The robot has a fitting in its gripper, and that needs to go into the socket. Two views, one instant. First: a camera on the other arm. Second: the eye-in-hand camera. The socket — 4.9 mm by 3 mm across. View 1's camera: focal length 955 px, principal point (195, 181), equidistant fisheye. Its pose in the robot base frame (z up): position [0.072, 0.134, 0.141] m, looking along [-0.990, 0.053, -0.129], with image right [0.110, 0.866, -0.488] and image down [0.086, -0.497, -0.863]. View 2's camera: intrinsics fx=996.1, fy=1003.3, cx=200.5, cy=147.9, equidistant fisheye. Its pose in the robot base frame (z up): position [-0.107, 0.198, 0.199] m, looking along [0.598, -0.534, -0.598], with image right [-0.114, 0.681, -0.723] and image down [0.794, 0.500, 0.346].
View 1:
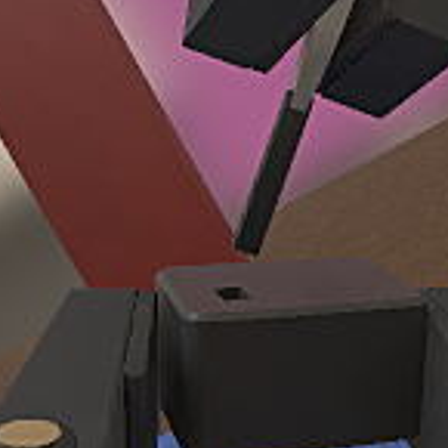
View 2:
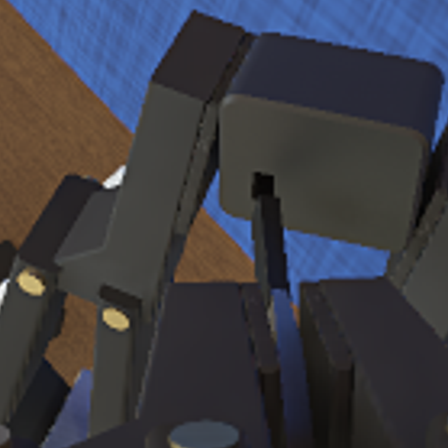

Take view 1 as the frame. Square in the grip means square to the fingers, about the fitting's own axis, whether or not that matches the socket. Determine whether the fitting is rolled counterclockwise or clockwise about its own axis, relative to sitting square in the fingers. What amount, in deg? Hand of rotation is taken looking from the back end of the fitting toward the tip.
Can't tell exactly from this view: probably between 28° clockwise and 1° counterclockwise. I'd look again from closer, or from another side.
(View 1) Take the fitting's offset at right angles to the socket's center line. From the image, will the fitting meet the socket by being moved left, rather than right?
Yes
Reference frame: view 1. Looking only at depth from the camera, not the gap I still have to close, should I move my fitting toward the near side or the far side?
Toward the near side.
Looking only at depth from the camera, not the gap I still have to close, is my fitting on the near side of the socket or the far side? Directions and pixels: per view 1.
It's on the far side.
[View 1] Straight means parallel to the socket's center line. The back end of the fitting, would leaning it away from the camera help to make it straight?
No
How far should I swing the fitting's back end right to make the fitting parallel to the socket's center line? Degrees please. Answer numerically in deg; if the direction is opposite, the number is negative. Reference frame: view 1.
-20
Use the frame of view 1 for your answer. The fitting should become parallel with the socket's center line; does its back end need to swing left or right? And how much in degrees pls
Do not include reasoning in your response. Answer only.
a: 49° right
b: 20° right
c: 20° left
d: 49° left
c
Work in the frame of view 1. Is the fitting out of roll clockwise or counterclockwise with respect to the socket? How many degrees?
Unclear from this view: somewhere between 28° clockwise and 2° counterclockwise. A closer look or another angle would help.
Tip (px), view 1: (244, 248)
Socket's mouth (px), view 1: (232, 293)
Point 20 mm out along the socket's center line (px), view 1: (232, 104)
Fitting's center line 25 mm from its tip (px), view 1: (325, 25)
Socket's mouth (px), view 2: (262, 187)
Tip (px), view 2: (264, 208)
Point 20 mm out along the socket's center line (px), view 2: (216, 294)
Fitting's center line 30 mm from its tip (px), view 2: (284, 403)
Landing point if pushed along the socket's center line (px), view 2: (274, 185)
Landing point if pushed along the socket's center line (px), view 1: (244, 291)
